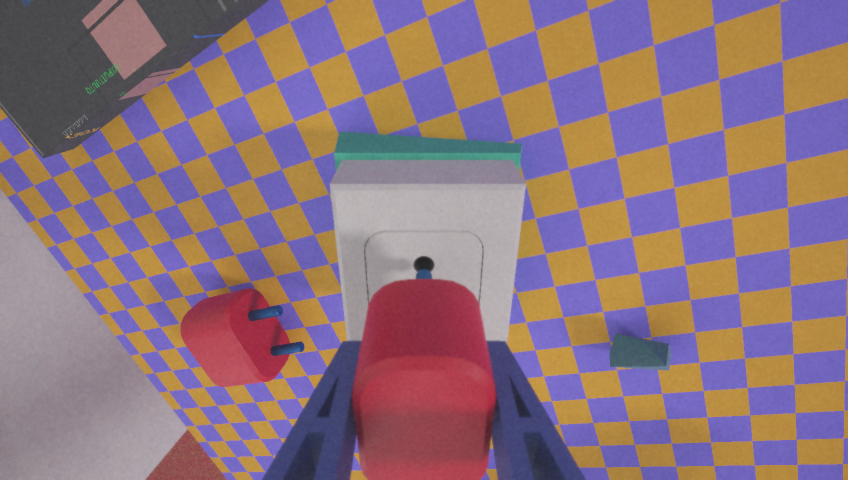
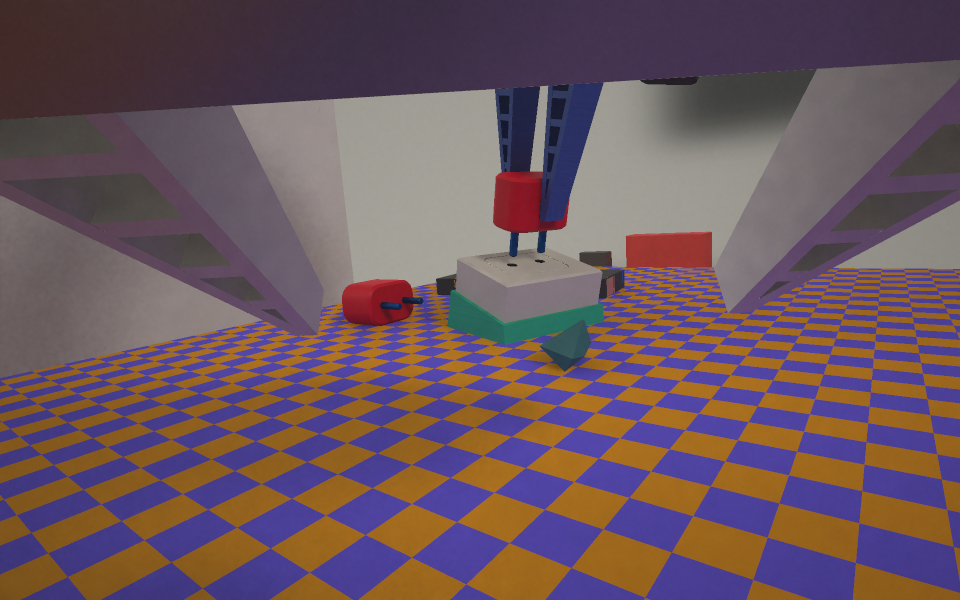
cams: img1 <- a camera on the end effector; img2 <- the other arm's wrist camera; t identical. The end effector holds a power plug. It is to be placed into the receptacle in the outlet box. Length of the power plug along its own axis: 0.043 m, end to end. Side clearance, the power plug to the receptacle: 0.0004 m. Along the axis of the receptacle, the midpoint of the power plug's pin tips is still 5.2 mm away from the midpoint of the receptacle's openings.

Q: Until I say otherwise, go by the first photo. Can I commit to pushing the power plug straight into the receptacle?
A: Yes. It's lined up and straight, so guide it straight in.
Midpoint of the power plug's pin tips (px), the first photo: (423, 304)
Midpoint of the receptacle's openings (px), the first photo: (423, 293)
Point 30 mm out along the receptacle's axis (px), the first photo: (423, 370)
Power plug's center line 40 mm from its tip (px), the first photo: (424, 427)
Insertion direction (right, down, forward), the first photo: [0.00, -0.48, 0.88]
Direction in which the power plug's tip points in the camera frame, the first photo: [0.00, -0.48, 0.88]
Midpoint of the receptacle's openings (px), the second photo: (526, 263)
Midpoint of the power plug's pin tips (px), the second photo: (527, 254)
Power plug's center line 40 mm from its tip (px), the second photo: (533, 180)
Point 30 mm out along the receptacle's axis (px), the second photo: (531, 209)
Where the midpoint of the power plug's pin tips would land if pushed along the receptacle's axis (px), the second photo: (526, 263)
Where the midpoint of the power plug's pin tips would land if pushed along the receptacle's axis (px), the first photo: (423, 293)
